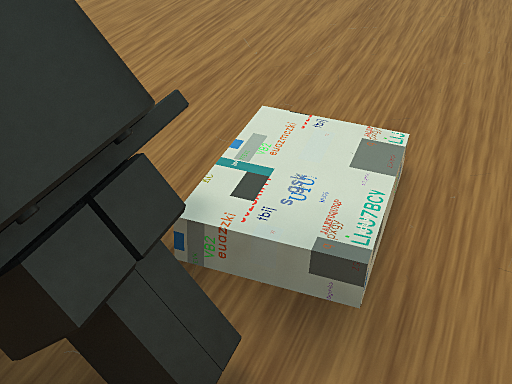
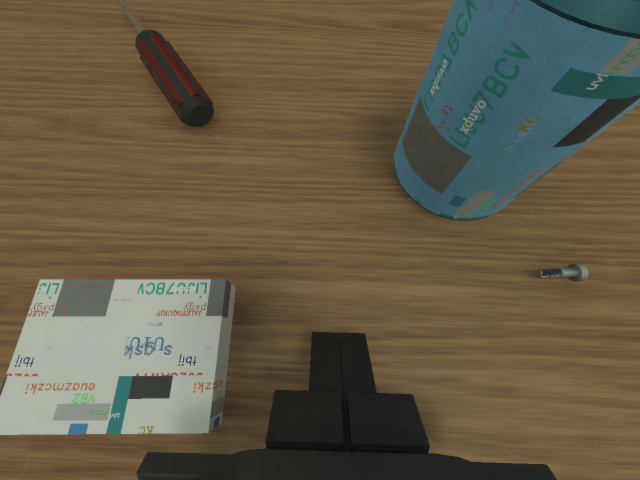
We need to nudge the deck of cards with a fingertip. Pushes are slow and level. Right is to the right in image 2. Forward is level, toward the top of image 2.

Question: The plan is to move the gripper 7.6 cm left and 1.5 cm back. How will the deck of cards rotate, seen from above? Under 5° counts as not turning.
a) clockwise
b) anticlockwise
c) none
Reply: a

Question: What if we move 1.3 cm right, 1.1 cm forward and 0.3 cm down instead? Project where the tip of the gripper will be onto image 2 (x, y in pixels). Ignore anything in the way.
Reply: [364, 324]
